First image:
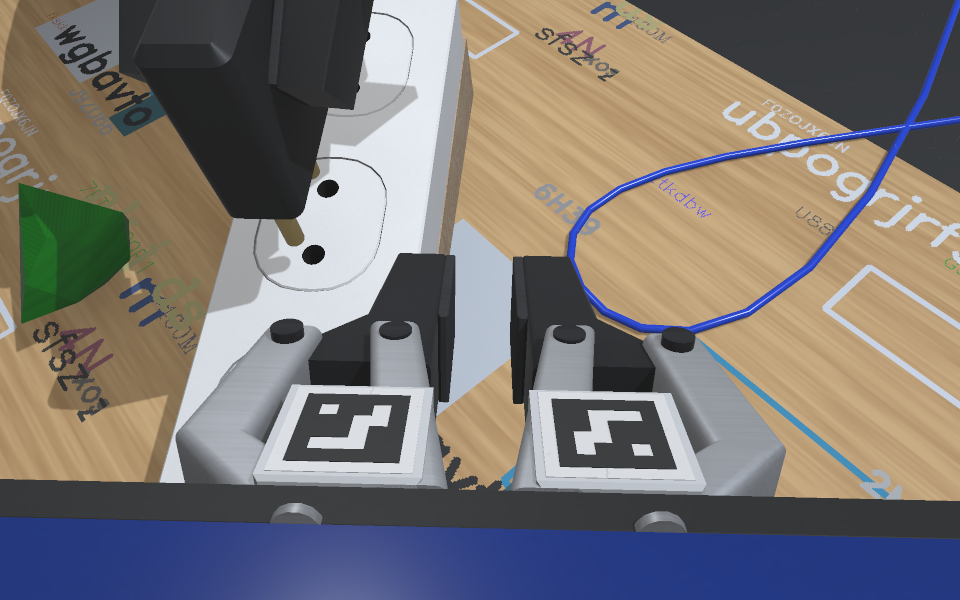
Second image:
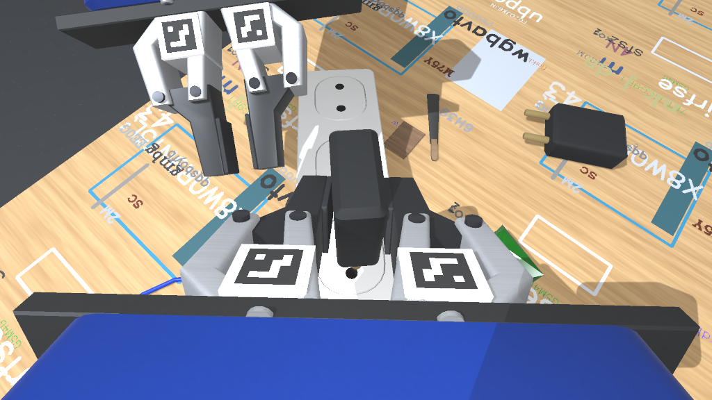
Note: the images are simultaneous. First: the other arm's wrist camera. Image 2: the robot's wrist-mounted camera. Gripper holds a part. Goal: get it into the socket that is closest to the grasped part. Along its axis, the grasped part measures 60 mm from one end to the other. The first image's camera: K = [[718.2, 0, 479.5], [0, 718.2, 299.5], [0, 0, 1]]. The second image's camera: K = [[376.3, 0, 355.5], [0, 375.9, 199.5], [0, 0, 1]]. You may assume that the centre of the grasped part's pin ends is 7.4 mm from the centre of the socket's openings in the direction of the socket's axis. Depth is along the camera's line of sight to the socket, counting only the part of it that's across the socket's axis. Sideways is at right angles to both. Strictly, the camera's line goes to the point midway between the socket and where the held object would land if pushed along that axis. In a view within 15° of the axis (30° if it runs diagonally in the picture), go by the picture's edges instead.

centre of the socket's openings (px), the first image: (320, 220)
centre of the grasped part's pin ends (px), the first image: (303, 206)
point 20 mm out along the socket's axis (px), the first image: (296, 171)
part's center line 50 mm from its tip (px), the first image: (223, 32)
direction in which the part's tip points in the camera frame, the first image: [0.07, 0.49, 0.87]
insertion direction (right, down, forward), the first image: [0.06, 0.44, 0.89]
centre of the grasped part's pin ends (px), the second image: (354, 244)
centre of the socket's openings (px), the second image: (350, 253)
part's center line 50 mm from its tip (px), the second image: (356, 184)
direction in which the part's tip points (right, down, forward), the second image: [-0.02, 0.50, 0.87]
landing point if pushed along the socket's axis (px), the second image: (354, 251)
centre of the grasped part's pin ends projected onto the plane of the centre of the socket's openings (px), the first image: (312, 223)
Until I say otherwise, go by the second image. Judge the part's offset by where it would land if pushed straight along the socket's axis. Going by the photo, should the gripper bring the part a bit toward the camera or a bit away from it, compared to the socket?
A bit toward the camera, 0.9 mm.
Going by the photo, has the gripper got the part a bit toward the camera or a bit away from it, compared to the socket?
A bit away from the camera, 0.9 mm.
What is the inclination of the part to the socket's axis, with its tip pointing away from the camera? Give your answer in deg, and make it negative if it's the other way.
+3
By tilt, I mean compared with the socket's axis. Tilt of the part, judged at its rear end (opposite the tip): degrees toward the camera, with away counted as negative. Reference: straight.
3°
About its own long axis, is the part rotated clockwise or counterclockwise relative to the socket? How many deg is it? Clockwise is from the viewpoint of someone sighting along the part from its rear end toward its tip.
counterclockwise, 1 deg
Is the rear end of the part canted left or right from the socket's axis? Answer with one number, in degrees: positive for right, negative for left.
+1
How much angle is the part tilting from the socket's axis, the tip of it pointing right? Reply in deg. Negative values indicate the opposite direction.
-1
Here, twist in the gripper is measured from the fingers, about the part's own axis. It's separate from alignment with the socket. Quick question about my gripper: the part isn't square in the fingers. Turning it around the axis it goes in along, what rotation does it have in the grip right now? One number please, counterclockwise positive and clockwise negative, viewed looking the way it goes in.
6°
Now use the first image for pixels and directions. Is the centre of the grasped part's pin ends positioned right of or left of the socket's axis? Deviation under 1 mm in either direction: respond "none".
left
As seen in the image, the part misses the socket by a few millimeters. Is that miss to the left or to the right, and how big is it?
To the left, 2.0 mm
